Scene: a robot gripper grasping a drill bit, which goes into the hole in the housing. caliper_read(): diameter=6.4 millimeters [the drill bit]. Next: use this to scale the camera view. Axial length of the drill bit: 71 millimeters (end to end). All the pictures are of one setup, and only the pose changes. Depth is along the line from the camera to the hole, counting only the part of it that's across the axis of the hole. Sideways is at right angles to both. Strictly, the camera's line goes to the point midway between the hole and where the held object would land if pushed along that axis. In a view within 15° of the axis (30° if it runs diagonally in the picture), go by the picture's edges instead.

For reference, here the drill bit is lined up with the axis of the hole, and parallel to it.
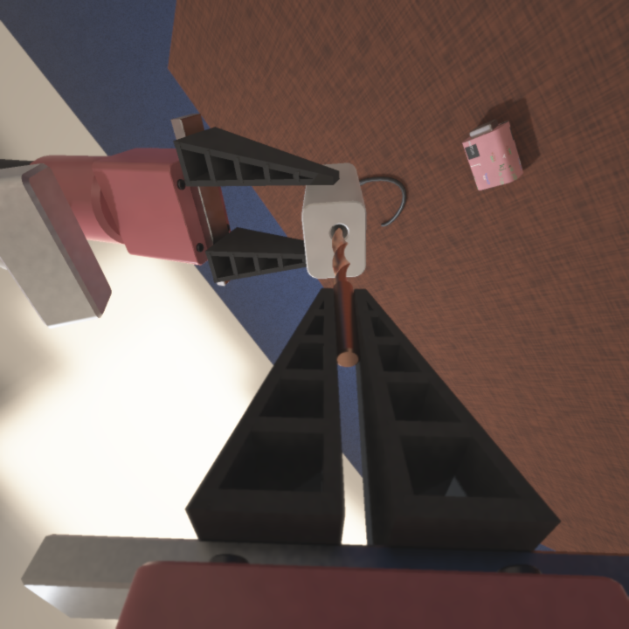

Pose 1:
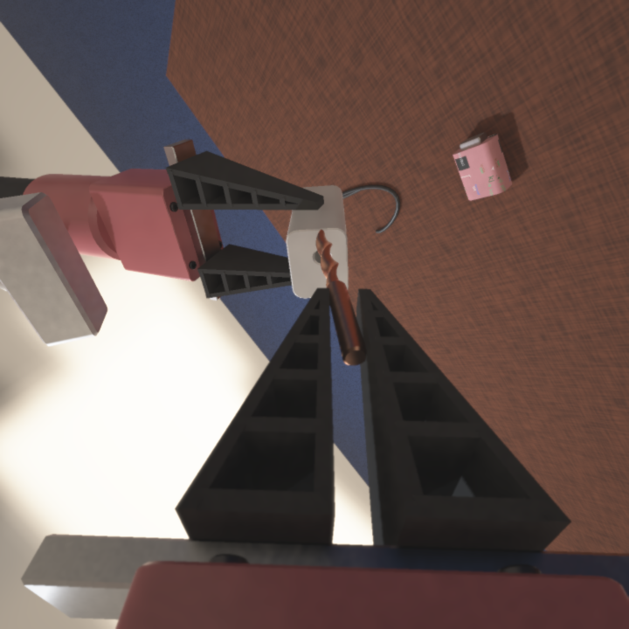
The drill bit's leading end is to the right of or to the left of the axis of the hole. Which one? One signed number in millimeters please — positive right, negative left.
0
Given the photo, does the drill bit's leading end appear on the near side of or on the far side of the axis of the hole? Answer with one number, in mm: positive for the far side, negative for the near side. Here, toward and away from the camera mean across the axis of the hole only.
-11
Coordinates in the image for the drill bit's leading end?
[321, 236]
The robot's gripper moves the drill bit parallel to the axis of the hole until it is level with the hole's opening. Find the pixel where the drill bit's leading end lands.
[321, 232]

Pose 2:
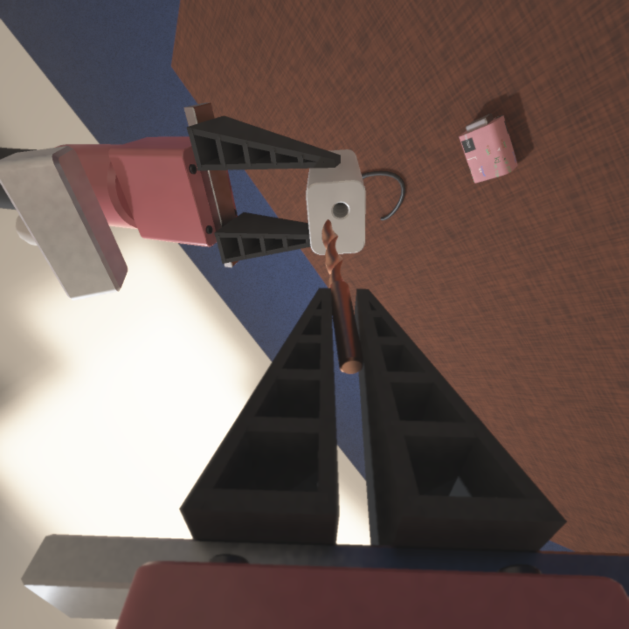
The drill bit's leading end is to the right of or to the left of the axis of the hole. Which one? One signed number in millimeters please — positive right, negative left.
-5
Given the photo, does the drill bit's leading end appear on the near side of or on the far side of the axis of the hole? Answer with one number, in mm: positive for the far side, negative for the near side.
-2
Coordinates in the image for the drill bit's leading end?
[328, 226]
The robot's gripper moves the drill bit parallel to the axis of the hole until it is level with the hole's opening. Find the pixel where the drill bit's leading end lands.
[328, 207]

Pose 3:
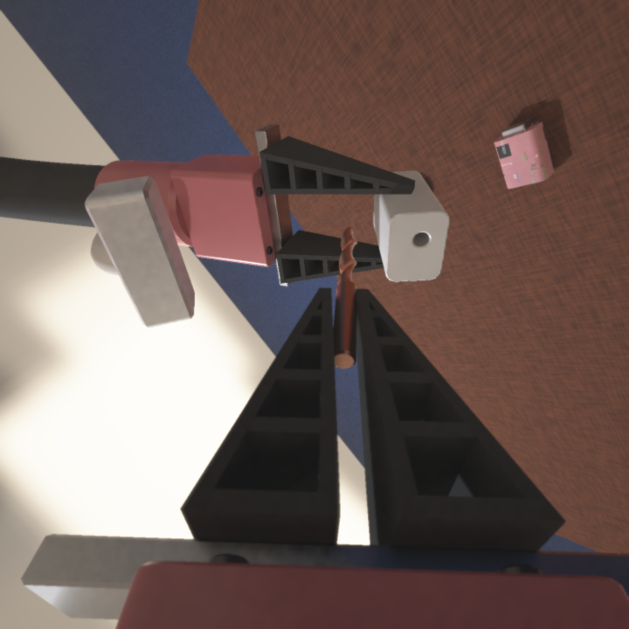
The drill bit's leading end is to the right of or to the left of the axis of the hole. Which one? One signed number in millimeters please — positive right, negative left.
-27
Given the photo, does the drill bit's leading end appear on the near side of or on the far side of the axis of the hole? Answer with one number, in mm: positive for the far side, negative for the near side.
-20
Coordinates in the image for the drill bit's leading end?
[349, 233]
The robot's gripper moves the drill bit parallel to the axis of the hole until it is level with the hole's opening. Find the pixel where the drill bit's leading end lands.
[348, 221]

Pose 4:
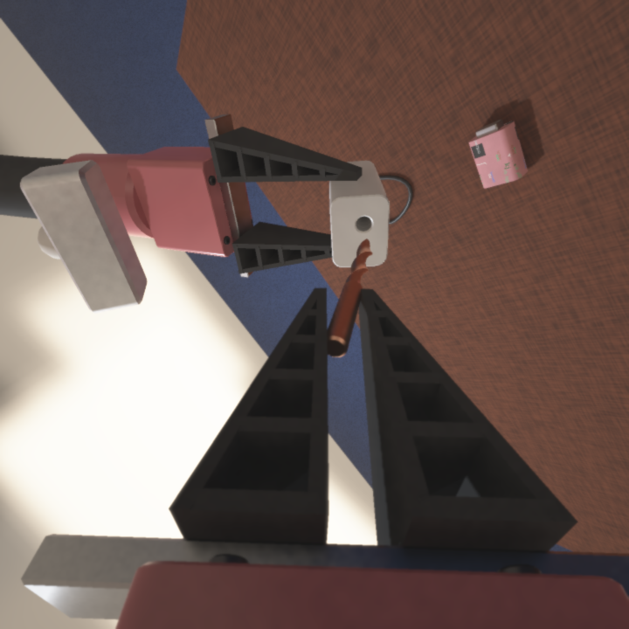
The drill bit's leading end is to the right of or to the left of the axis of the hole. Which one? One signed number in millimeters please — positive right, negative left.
-1
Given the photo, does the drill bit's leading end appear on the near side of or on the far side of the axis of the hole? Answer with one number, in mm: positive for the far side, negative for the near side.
2
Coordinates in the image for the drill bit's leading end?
[366, 246]
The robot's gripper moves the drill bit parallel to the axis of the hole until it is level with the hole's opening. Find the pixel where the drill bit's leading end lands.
[363, 229]

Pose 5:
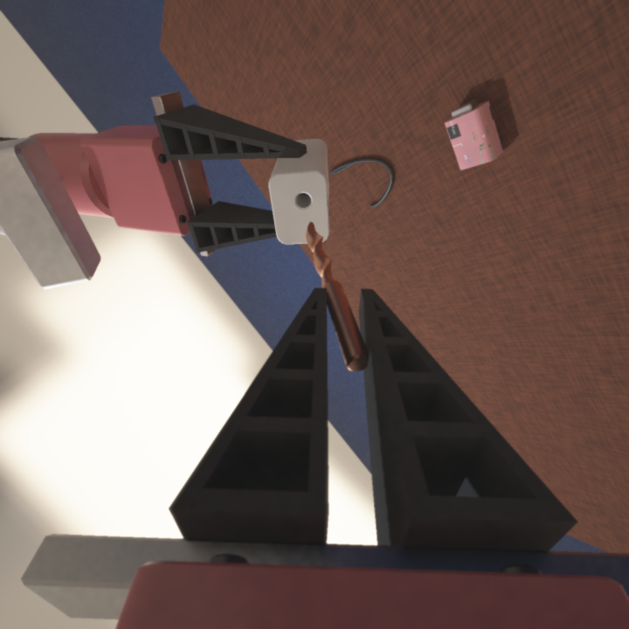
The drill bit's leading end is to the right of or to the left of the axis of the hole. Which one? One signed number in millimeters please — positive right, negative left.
5
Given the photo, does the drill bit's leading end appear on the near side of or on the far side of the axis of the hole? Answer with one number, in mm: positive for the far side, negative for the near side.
0
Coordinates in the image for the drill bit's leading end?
[311, 228]
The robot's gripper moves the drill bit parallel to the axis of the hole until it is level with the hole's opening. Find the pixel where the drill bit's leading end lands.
[313, 203]

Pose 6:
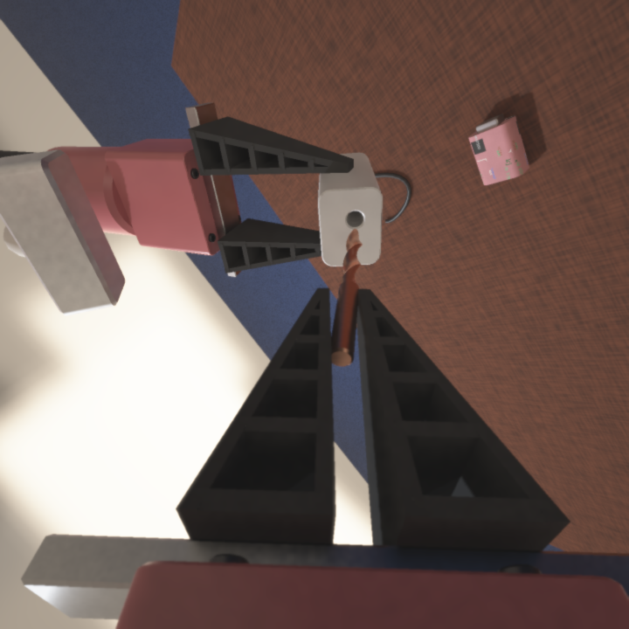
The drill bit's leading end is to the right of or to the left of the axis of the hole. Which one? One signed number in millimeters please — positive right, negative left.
-1
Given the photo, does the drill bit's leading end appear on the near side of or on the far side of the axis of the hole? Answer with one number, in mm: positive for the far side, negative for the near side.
4
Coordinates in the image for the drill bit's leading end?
[355, 236]
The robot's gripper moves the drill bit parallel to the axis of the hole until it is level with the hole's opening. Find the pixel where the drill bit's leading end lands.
[354, 229]

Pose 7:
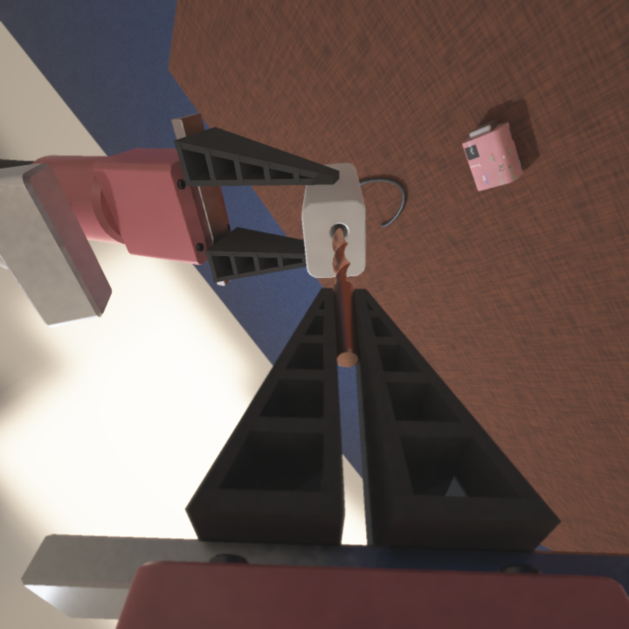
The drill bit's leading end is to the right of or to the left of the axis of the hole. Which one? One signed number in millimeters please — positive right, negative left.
0
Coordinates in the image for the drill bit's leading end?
[339, 235]
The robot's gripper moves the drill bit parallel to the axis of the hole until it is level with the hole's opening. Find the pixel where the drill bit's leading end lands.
[339, 232]
